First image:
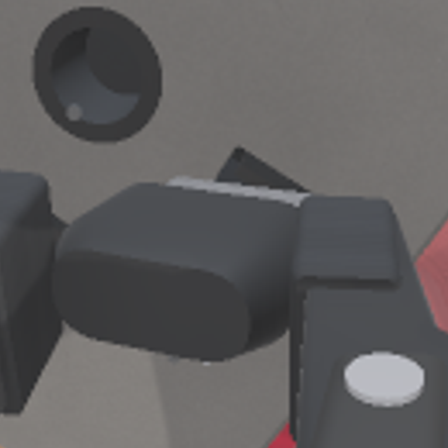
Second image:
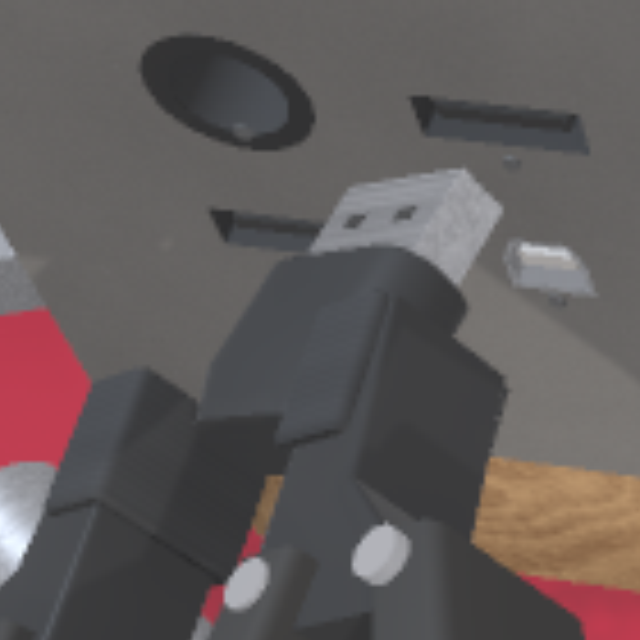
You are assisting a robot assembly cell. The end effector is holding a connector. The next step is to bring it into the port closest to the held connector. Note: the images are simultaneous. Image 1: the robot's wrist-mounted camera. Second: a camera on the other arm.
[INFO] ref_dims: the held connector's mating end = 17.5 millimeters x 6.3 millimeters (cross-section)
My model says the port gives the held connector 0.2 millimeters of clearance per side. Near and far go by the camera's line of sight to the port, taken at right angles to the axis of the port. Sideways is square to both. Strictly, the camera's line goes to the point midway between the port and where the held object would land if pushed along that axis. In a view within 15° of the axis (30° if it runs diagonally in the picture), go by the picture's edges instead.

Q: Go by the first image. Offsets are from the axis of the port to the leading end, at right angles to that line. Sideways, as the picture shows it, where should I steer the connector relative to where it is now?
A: Further right
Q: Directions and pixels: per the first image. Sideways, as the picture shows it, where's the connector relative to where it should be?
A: Too far left
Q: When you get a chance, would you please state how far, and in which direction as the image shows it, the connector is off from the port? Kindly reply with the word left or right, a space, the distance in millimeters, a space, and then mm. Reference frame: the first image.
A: left 4 mm
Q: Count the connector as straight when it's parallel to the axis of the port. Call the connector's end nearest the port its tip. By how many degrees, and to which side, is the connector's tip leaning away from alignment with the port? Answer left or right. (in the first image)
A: 9 degrees, right
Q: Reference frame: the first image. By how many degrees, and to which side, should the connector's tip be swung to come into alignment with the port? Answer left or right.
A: 9 degrees, left
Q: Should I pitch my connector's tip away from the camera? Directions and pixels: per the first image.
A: No.
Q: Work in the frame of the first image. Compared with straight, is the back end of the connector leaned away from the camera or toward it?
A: Toward the camera
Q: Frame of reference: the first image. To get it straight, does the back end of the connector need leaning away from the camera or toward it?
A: Away from the camera
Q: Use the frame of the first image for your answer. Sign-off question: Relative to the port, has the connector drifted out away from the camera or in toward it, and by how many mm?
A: In toward the camera, 2 mm
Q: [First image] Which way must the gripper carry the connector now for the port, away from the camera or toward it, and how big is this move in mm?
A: Away from the camera, 2 mm.
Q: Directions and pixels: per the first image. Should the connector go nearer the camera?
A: No
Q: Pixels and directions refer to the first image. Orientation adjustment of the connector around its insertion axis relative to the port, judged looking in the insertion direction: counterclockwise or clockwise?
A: clockwise
